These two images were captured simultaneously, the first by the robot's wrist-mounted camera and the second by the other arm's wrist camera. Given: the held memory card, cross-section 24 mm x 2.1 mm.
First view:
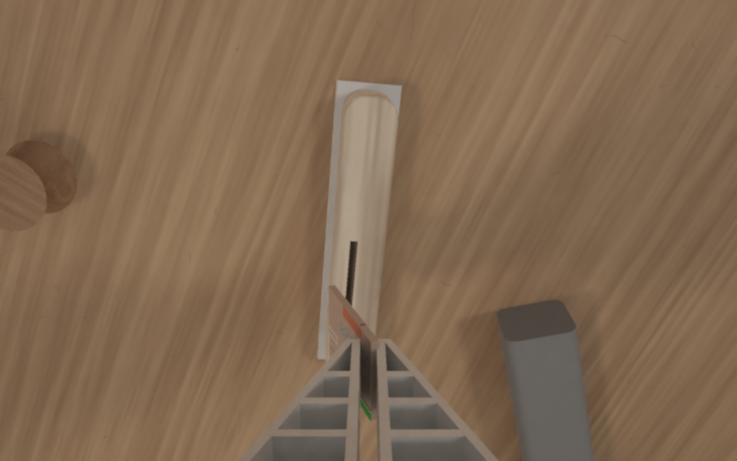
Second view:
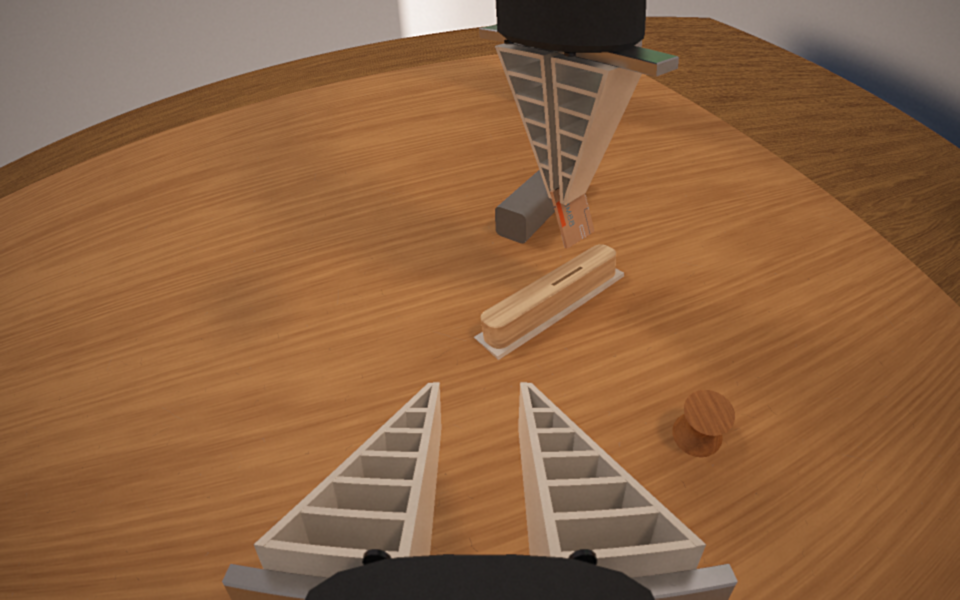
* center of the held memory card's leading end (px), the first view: [332, 321]
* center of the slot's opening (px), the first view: [351, 275]
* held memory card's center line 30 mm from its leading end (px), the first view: [371, 377]
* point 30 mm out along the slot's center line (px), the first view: [356, 318]
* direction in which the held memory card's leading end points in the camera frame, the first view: [-0.39, -0.36, 0.85]
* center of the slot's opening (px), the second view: [567, 275]
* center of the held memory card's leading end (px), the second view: [580, 239]
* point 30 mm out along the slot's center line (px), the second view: [566, 231]
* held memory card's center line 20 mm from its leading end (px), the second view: [571, 205]
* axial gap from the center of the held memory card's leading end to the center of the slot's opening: 26 mm
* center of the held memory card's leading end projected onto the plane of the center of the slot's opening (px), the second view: [580, 278]
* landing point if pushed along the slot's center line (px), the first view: [330, 283]

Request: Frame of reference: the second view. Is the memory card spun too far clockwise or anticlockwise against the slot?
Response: anticlockwise

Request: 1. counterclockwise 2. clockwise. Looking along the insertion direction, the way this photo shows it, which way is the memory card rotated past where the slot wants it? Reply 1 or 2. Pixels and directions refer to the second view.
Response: 1

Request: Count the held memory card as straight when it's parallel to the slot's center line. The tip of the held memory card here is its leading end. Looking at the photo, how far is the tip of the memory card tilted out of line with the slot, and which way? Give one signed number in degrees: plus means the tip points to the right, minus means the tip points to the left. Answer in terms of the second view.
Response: 13°

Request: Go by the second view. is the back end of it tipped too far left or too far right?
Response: left

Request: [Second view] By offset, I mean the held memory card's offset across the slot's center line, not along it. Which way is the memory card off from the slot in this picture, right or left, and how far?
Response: Right, 7 mm

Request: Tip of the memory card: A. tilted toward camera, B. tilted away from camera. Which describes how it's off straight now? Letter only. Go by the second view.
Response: A

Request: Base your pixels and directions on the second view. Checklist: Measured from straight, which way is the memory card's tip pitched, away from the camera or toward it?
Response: The tip is pitched 13° toward the camera.

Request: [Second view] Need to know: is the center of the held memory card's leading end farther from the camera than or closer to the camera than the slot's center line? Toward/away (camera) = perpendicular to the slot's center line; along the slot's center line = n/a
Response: closer

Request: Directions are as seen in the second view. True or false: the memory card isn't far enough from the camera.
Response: True
